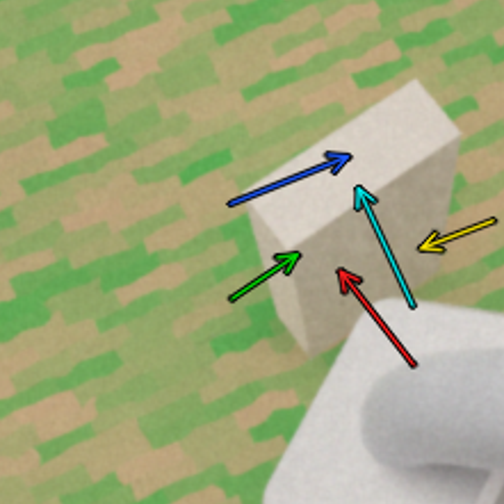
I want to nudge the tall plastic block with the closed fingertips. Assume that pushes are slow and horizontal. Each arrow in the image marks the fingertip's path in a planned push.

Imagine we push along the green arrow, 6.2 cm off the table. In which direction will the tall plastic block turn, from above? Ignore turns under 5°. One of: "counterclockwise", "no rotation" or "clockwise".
no rotation
